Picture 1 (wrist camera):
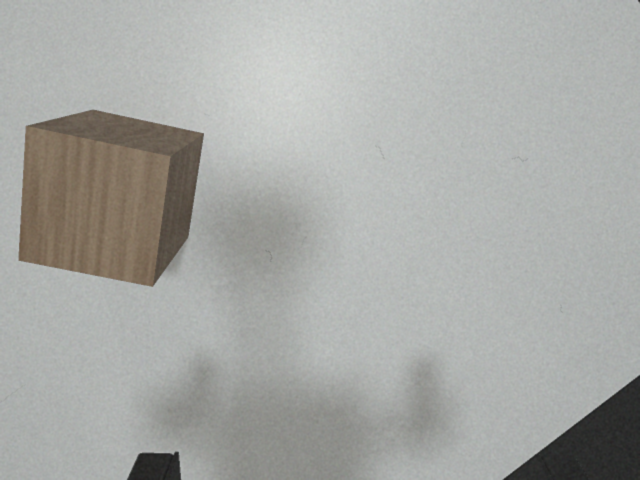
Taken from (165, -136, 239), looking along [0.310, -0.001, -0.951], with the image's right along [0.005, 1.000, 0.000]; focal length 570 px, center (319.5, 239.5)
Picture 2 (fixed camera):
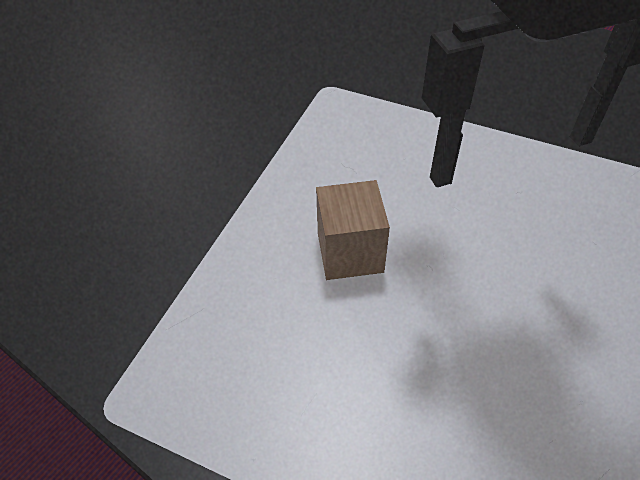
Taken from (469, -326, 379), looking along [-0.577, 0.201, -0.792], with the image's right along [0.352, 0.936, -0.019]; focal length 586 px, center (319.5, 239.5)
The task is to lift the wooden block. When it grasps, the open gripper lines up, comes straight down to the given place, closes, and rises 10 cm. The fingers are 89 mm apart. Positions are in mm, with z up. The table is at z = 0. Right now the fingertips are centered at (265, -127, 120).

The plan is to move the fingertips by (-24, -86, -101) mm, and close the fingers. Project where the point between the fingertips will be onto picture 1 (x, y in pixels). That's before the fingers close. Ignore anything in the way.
(132, 250)

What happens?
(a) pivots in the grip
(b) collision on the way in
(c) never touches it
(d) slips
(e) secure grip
d

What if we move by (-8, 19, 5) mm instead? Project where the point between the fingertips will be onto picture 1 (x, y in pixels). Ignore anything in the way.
(438, 457)

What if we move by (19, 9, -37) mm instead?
(377, 440)

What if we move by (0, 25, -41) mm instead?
(427, 381)

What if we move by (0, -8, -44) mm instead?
(323, 375)
